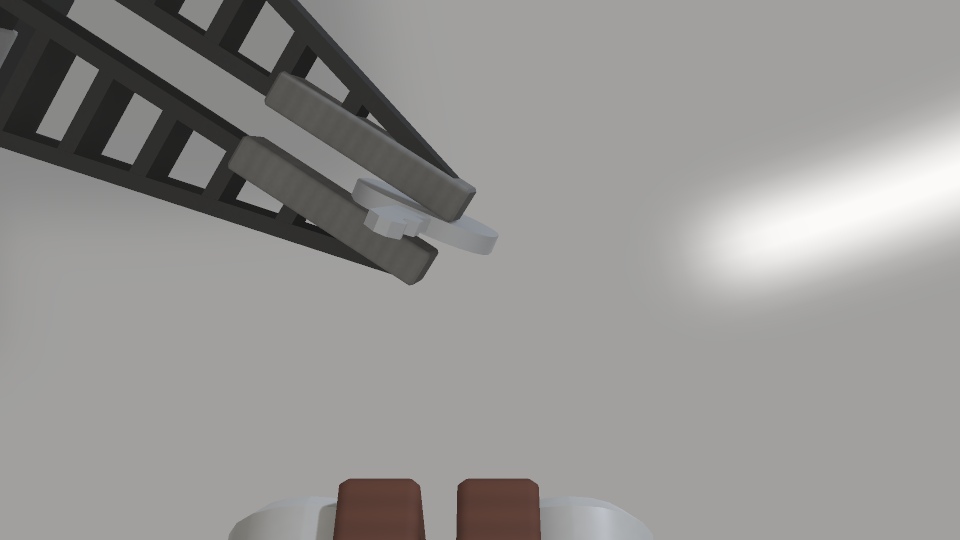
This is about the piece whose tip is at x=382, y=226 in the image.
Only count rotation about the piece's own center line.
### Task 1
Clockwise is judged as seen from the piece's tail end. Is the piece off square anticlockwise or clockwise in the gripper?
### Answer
clockwise
